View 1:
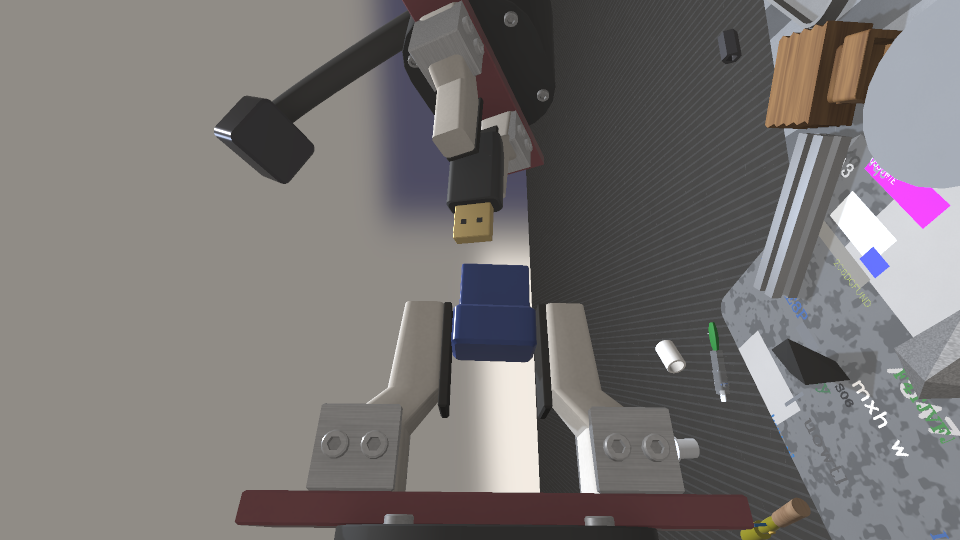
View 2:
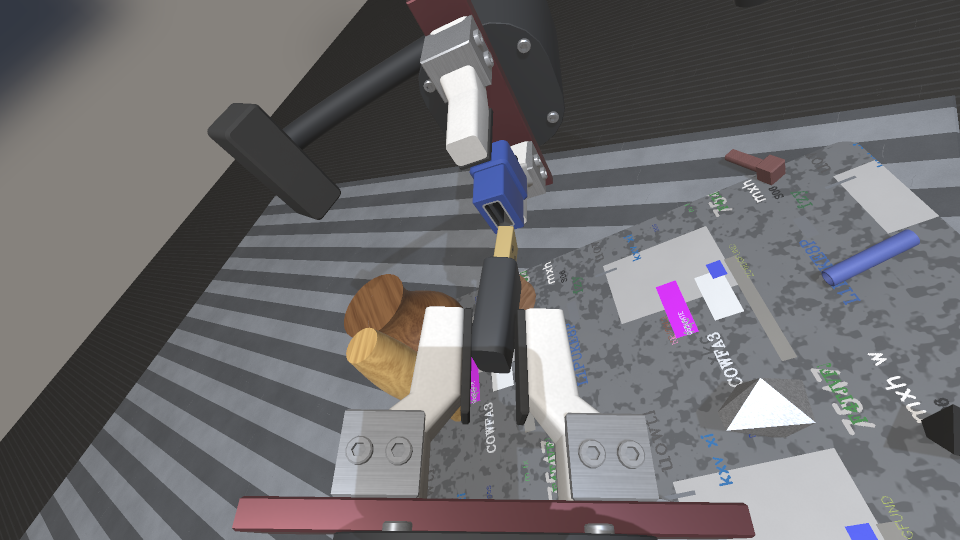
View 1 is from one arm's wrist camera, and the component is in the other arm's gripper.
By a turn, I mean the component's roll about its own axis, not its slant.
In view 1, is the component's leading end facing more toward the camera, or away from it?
toward
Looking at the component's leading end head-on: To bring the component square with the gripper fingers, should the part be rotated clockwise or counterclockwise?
counterclockwise
